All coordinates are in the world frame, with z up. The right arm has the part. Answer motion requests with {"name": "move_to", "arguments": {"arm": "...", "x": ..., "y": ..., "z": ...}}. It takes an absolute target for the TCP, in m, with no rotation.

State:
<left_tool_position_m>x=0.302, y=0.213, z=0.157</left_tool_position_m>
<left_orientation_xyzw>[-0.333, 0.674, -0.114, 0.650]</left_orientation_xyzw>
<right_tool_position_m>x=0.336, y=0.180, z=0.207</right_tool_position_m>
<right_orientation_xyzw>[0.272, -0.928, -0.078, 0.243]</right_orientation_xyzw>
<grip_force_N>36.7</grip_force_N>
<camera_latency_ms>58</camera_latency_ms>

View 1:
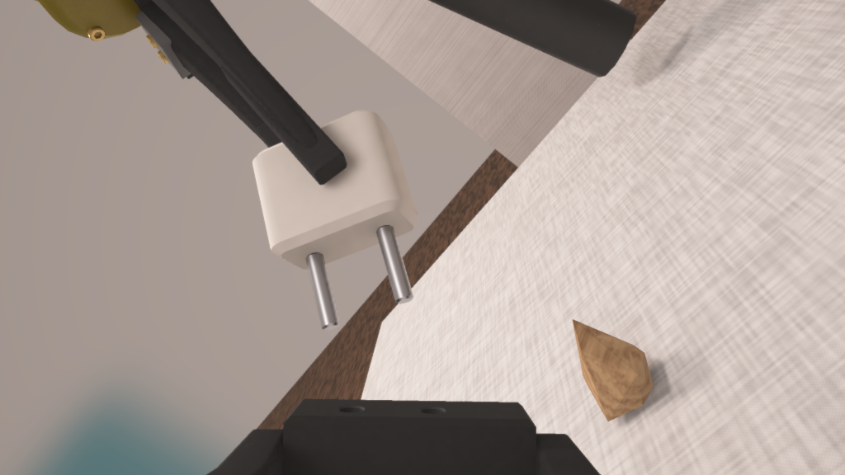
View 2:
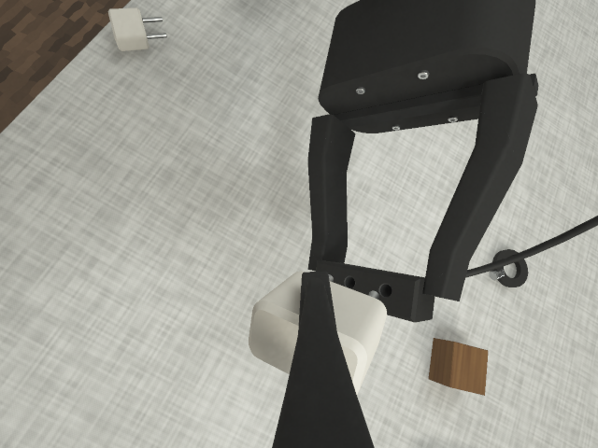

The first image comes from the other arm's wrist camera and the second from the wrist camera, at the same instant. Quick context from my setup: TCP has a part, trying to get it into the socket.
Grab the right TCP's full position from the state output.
x=0.336, y=0.180, z=0.207
